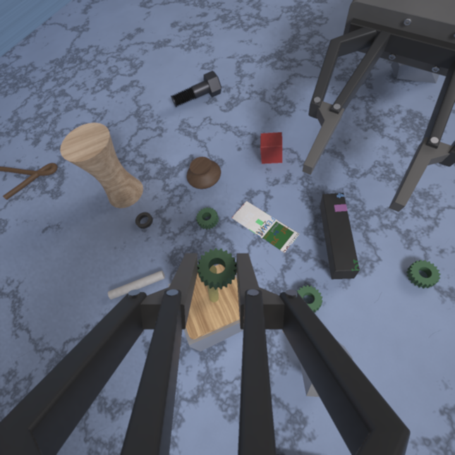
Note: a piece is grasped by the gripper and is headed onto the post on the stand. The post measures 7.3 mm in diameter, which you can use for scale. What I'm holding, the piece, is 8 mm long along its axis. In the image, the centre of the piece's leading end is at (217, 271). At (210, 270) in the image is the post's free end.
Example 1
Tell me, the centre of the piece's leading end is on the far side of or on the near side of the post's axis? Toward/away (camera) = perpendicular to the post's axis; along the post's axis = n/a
near side
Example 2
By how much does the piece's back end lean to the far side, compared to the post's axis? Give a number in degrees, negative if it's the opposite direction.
0
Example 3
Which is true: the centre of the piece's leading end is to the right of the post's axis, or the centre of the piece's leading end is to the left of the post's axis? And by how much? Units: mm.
right, 3.8 mm
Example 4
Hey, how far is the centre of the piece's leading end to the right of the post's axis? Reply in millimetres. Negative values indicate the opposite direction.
3.8
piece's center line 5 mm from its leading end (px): (217, 268)
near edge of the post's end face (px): (211, 275)
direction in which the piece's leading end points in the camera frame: [0.01, 0.53, 0.85]
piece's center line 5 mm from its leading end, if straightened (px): (217, 268)
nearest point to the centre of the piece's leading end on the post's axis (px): (209, 263)
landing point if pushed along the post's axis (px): (217, 278)
